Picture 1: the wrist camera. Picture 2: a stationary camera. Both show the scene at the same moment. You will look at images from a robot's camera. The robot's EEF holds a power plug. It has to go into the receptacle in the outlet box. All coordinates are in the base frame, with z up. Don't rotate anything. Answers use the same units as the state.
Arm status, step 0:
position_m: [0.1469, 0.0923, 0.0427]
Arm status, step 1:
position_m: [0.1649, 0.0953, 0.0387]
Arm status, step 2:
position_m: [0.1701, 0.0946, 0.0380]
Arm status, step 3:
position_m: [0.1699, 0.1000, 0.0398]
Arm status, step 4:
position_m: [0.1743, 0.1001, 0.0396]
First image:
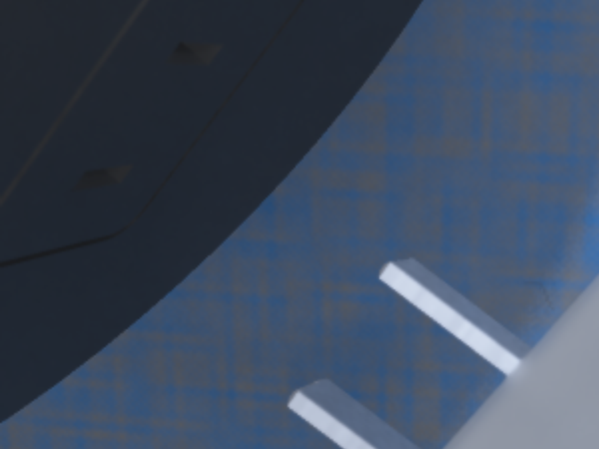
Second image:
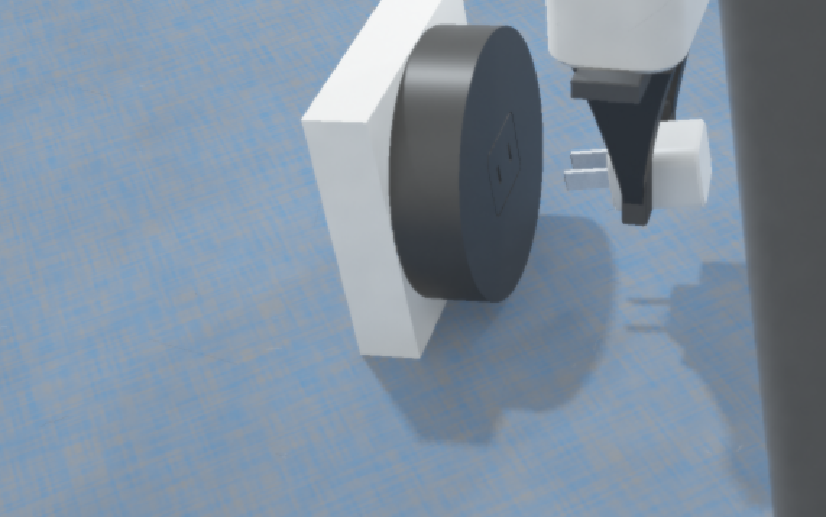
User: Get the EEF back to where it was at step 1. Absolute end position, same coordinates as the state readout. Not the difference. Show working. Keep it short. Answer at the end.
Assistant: Now at [0.1743, 0.1001, 0.0396]
Move by [-0.0094, -0.0048, -0.0009]
x: 0.1743 - 0.0094 = 0.1649
y: 0.1001 - 0.0048 = 0.0953
z: 0.0396 - 0.0009 = 0.0387
Answer: [0.1649, 0.0953, 0.0387]
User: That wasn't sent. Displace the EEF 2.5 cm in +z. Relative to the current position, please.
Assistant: [0.0000, 0.0000, 0.0250]
